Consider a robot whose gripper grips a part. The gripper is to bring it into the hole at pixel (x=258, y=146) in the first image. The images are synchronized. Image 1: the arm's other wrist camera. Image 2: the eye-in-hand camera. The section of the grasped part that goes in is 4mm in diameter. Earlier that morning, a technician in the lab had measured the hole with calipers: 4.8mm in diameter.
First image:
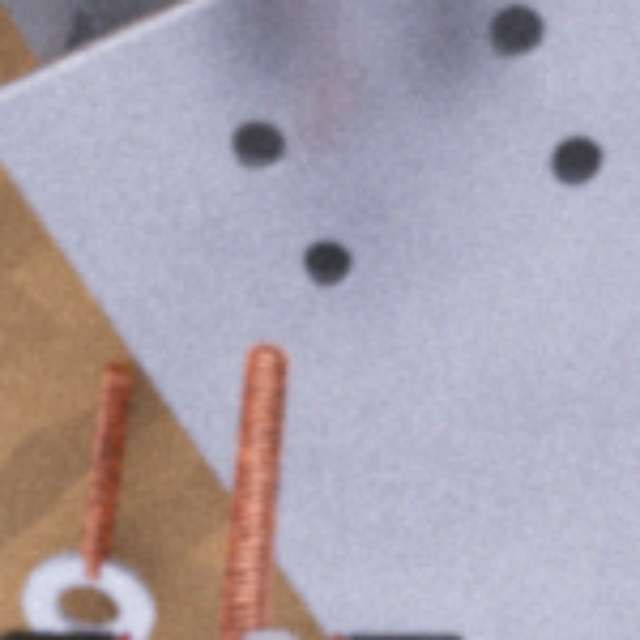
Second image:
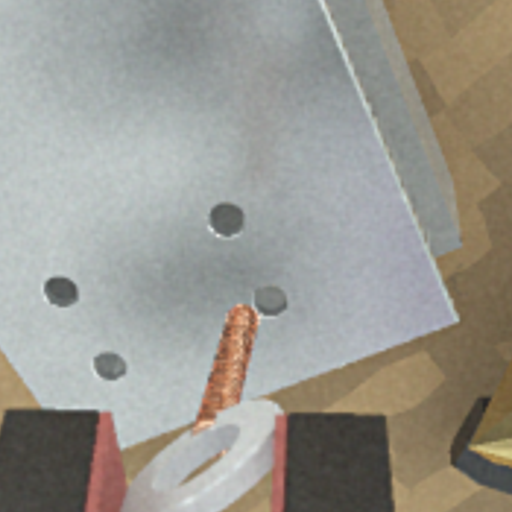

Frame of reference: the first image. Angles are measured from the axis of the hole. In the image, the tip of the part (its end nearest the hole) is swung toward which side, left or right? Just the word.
left
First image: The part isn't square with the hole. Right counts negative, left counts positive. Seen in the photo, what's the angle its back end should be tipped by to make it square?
4°
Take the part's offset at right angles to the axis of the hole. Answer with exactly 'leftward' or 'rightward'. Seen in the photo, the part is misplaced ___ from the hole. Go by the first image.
rightward
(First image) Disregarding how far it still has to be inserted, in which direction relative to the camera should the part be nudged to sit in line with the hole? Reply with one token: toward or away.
toward
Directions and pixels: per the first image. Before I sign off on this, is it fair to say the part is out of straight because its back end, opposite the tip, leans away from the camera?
Yes
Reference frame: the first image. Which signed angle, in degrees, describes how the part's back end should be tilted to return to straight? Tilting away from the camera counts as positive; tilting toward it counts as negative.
-10°
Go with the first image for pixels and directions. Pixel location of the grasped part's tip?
[267, 357]
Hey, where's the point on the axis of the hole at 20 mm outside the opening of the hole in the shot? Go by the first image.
[231, 261]
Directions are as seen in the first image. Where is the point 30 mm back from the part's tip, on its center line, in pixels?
[243, 631]
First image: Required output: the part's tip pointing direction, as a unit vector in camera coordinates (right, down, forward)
[-0.01, -0.82, 0.57]
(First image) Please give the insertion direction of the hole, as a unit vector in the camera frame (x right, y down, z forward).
[0.02, -0.70, 0.71]
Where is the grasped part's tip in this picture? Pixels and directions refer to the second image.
[243, 318]
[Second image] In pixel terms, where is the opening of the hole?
[269, 302]
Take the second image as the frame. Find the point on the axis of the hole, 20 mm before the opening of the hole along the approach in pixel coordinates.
[263, 383]
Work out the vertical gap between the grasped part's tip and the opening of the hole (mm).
20.1 mm
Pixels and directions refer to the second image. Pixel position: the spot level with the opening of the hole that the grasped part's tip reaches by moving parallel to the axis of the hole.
[252, 240]
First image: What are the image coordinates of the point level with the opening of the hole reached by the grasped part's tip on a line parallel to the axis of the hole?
[291, 238]
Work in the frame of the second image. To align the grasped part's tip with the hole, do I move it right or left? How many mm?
right, 3.2 mm
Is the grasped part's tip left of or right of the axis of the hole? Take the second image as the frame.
left
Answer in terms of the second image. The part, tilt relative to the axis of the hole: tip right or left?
right
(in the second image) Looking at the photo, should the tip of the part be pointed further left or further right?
It should be pointed further left.
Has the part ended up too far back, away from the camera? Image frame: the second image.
No
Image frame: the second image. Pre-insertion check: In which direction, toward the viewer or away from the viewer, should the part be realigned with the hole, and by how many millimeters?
Away from the viewer, 8.9 mm
